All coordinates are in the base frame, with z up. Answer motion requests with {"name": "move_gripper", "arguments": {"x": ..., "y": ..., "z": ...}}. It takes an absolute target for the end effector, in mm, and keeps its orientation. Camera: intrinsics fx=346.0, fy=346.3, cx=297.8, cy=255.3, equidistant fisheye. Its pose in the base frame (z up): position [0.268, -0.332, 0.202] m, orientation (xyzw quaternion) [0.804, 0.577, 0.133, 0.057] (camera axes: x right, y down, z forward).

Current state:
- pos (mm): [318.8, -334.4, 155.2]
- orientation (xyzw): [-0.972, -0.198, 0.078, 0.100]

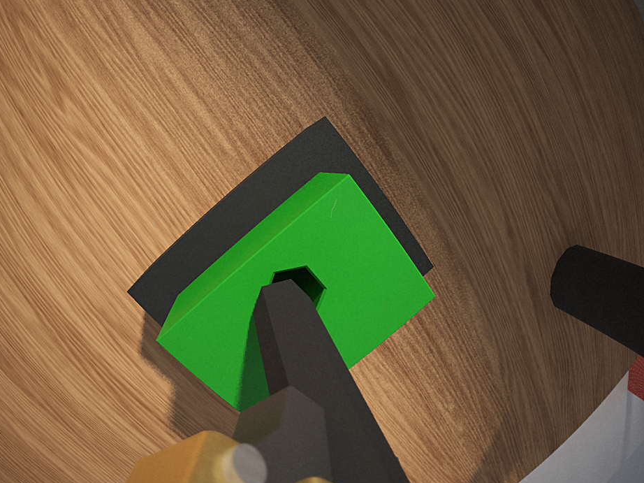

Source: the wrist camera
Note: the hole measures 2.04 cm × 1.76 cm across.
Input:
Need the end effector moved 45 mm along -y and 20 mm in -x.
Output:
{"name": "move_gripper", "arguments": {"x": 298.8, "y": -379.4, "z": 155.2}}
